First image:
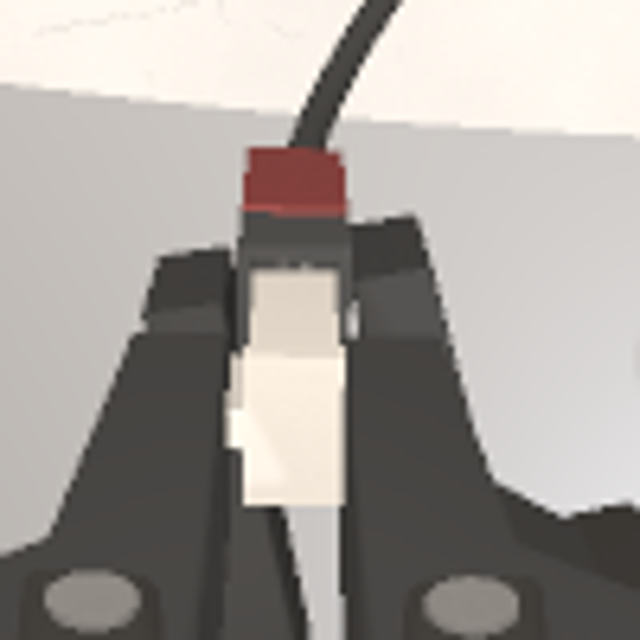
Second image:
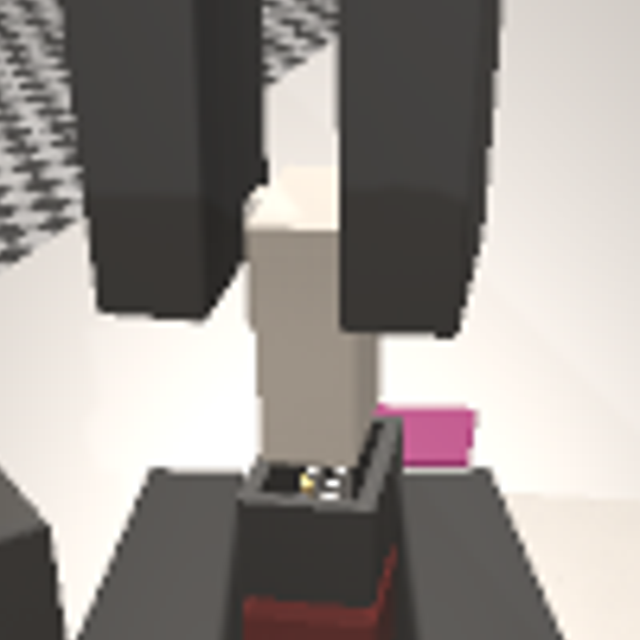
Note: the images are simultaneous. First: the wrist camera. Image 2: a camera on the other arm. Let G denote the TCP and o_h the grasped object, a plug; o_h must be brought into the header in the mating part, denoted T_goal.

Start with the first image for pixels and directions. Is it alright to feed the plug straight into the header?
Yes. It's lined up and straight, so push it straight in.
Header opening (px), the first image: (293, 322)
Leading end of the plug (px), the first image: (293, 332)
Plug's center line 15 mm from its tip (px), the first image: (293, 415)
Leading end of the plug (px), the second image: (323, 430)
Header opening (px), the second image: (323, 457)
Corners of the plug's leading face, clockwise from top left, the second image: (293, 392), (381, 398), (355, 471), (260, 463)
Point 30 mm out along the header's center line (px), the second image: (315, 51)
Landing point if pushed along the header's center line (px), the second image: (323, 456)
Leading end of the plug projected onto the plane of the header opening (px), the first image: (293, 321)
